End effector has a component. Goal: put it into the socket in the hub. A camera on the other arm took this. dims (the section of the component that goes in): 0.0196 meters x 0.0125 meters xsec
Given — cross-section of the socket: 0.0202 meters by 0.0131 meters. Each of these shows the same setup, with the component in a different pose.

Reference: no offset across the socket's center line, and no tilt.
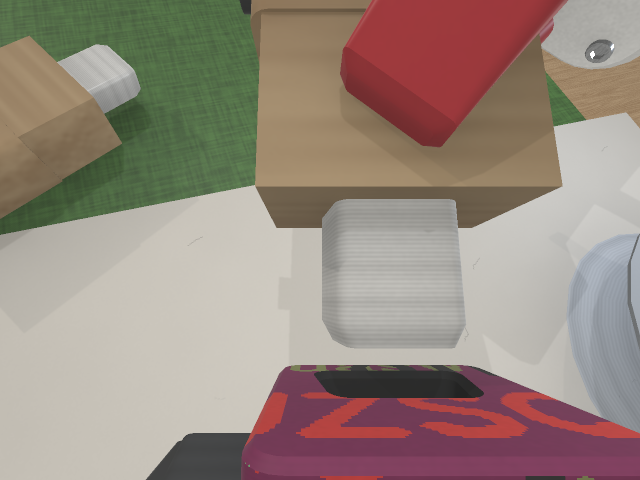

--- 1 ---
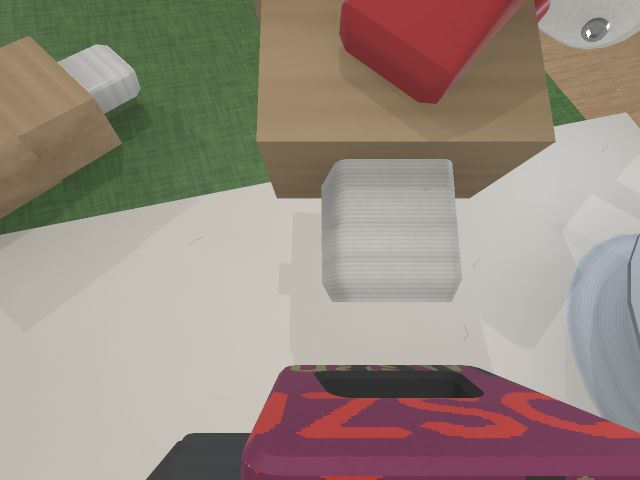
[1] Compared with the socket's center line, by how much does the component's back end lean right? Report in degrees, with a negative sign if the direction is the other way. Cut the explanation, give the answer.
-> 0

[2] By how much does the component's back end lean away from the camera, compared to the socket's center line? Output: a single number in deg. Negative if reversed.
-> 0

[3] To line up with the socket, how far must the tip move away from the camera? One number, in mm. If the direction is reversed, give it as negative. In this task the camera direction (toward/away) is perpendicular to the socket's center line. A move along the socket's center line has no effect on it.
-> 0

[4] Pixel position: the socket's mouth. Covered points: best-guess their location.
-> (395,382)

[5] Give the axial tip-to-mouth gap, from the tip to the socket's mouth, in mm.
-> 11

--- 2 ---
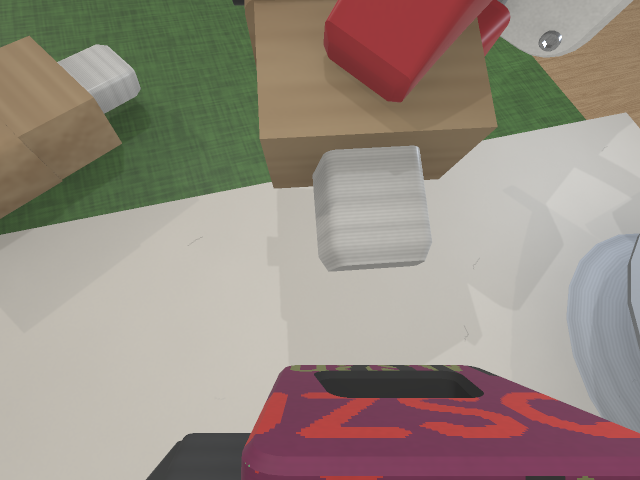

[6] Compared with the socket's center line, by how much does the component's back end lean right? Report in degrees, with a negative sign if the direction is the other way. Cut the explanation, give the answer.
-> -4

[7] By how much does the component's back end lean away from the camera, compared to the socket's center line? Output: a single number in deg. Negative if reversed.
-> -1

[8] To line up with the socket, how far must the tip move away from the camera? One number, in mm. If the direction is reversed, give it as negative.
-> -9

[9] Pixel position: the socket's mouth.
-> (395,382)

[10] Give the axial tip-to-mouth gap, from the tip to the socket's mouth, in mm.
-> 17

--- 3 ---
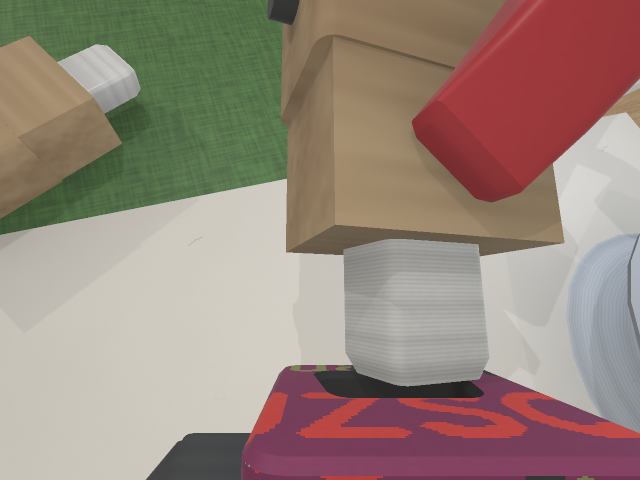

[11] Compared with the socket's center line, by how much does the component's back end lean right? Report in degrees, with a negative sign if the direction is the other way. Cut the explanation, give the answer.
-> 0

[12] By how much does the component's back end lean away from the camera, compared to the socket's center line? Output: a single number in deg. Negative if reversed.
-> 0

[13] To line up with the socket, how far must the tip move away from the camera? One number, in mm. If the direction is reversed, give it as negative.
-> -5

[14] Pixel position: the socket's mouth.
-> (395,382)

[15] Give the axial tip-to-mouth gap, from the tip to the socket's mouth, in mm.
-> 0

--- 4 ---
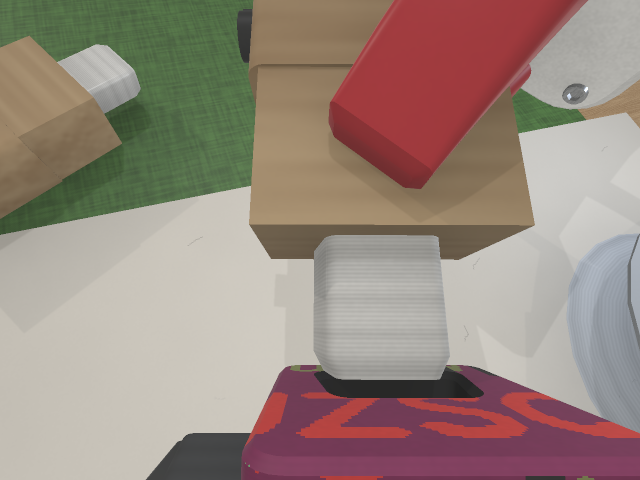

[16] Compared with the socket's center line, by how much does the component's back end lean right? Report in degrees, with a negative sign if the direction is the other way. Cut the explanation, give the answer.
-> -1

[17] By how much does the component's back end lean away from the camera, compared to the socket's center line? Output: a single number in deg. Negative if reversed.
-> +4

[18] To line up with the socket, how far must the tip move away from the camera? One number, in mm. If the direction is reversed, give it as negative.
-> -2

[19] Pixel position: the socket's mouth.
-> (395,382)

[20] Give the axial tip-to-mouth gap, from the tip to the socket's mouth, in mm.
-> 1

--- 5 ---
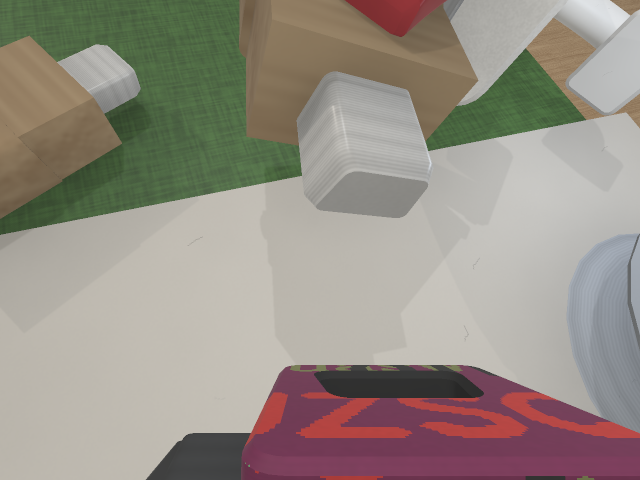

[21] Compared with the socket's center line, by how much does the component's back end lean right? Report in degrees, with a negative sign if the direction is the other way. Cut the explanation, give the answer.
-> -9

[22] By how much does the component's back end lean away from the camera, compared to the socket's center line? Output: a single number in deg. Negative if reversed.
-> +14

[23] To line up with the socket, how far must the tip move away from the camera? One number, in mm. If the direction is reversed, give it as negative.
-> -1

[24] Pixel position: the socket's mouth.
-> (395,382)

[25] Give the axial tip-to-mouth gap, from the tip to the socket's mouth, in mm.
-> 27

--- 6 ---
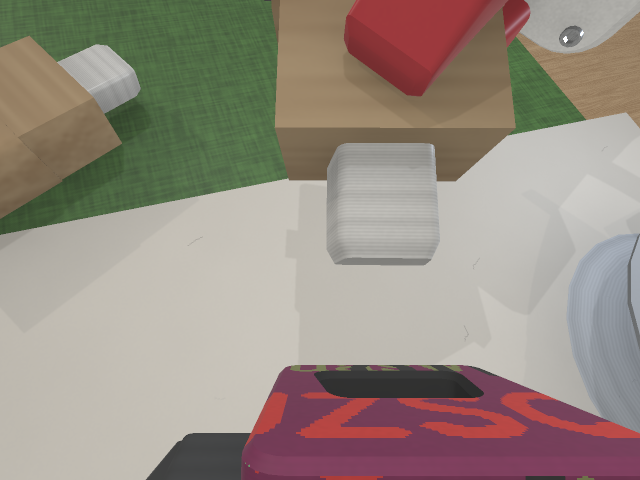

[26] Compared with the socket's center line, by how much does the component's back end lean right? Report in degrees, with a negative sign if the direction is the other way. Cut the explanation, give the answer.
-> +1

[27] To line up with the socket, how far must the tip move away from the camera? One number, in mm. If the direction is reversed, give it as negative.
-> -9

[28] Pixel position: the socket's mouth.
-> (395,382)

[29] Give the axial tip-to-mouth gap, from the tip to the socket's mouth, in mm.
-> 17

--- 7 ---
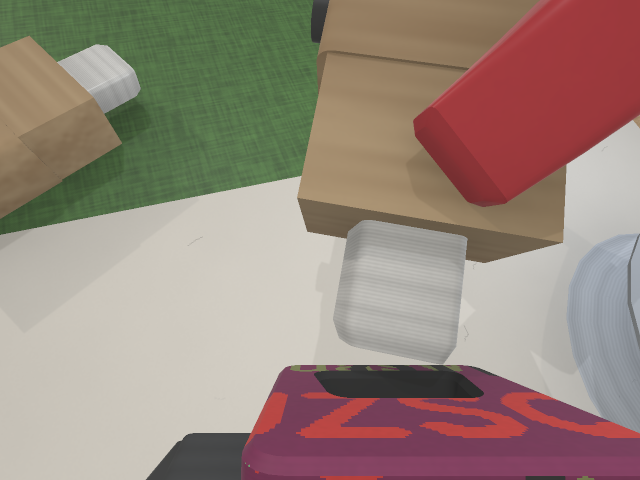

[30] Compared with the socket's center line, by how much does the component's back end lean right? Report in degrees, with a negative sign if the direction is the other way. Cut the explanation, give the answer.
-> +11

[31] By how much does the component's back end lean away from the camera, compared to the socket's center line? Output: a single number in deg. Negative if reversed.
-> +2

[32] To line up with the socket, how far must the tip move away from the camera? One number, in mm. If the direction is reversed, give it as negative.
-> -7

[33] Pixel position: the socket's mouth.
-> (395,382)

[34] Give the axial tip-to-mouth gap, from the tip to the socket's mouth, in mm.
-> 3
